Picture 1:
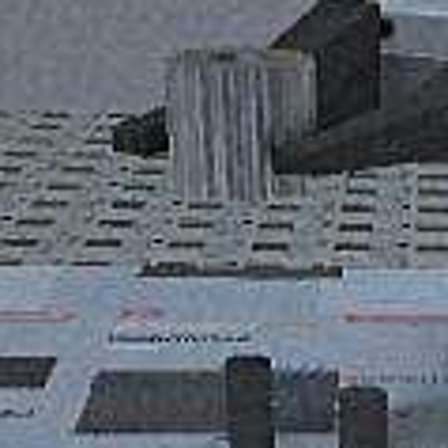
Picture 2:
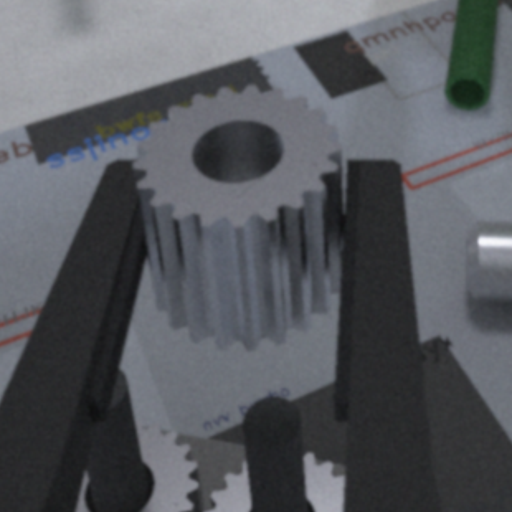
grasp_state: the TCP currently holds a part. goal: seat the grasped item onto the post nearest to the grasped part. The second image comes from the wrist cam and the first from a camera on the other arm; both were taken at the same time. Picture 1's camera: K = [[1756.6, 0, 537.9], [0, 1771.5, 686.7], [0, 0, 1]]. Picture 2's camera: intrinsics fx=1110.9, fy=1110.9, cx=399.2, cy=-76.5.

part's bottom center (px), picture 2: (250, 271)
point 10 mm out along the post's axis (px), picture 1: (245, 310)
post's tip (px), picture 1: (247, 361)
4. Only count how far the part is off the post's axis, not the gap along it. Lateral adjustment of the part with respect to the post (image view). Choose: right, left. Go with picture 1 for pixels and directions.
Left
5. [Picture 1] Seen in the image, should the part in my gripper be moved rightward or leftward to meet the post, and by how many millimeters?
Leftward, 1.1 mm
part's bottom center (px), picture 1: (245, 185)
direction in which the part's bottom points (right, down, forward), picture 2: [0.00, 0.86, 0.51]
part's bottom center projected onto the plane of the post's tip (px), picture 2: (264, 423)
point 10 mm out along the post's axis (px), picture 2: (267, 379)
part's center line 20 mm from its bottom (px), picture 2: (239, 163)
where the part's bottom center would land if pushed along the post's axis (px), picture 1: (253, 361)
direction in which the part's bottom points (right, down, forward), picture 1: [-0.03, 0.88, 0.47]
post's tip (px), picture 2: (271, 422)
